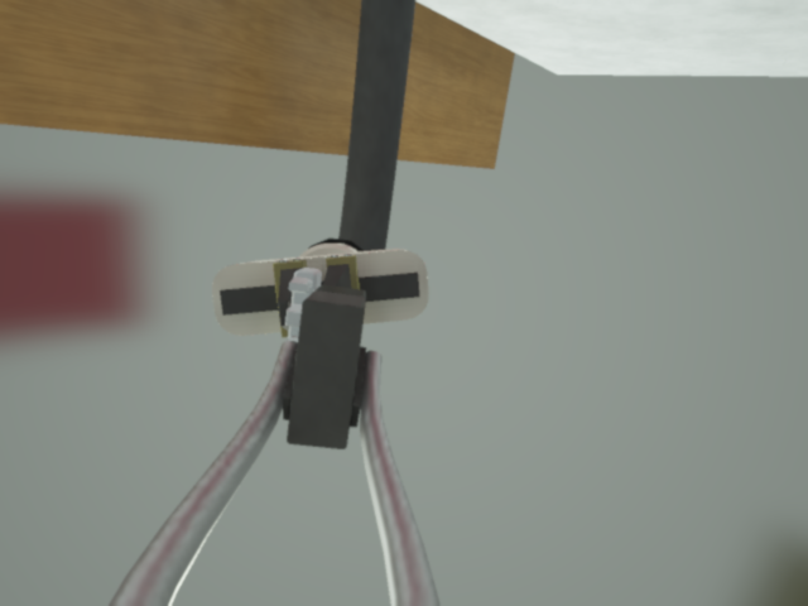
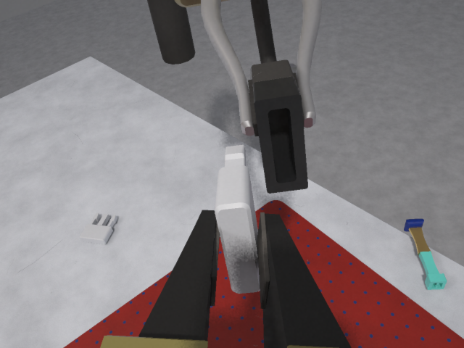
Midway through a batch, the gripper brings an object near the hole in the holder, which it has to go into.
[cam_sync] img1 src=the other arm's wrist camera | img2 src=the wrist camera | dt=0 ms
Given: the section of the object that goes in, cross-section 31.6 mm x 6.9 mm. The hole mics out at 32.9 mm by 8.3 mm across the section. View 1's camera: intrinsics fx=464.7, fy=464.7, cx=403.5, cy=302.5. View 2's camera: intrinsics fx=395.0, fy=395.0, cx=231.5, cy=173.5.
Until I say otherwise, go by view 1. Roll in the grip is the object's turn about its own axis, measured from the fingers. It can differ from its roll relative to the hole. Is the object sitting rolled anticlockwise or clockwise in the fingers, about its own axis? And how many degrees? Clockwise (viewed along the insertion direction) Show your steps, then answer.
Across its leading end, its midline runs from (285, 317) to (303, 319)
Square in the fingers, that would run from (285, 319) to (303, 318)
So it's rolled about 12° anticlockwise
Final answer: Anticlockwise, 12°

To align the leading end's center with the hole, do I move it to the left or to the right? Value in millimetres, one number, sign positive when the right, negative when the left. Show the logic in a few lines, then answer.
Leading end at (294, 318), hole at (336, 342)
Gap along the axis ≈ 10.3 mm
Pushed straight in, it lands at (290, 323)
Its miss has a component of 45.4 px to the left
Scale that way ≈ 2.71 px/mm
Offset = 45.4 / 2.71 = 16.8 mm
Final answer: 16.8

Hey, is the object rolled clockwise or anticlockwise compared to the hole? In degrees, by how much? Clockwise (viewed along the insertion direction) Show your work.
Across its leading end, its midline runs from (285, 317) to (303, 319)
Matched to the hole, that would run from (285, 317) to (303, 320)
So it's rolled about 1° clockwise
Final answer: Clockwise, 1°

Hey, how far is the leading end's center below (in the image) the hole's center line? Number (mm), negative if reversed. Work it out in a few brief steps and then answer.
Leading end at (294, 318), hole at (336, 342)
Gap along the axis ≈ 10.3 mm
Pushed straight in, it lands at (290, 323)
Its miss has a component of 19.7 px toward the top of the picture
Scale that way ≈ 2.63 px/mm
Offset = 19.7 / 2.63 = 7.5 mm
Final answer: -7.5
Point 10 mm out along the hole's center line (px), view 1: (338, 337)
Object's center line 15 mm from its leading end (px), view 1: (300, 313)
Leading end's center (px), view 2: (240, 178)
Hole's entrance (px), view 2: (282, 147)
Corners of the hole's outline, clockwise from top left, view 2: (267, 110), (289, 107), (296, 181), (276, 183)
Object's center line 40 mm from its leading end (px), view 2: (240, 251)
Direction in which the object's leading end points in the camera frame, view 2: [0.02, -0.53, 0.85]
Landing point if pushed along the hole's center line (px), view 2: (240, 164)

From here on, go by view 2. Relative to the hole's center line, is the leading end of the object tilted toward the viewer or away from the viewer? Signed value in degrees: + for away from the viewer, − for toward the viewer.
0
